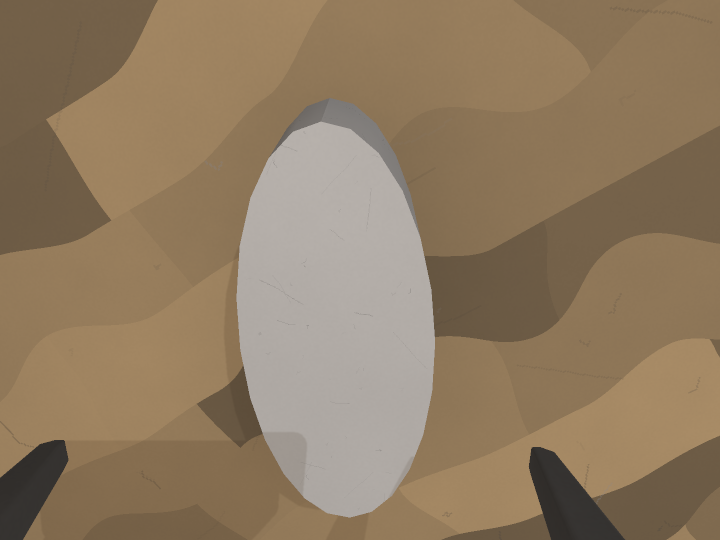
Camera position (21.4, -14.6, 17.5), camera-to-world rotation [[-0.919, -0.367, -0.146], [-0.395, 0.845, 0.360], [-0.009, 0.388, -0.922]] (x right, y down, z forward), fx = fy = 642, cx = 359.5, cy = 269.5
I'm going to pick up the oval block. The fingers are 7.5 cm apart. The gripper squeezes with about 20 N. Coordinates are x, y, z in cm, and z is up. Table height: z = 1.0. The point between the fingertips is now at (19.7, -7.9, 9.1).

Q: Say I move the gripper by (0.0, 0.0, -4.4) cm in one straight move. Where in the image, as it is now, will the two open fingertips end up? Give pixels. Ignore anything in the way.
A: (150, 324) and (483, 328)

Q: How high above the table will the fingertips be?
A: 3.7 cm

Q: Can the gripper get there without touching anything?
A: Yes.
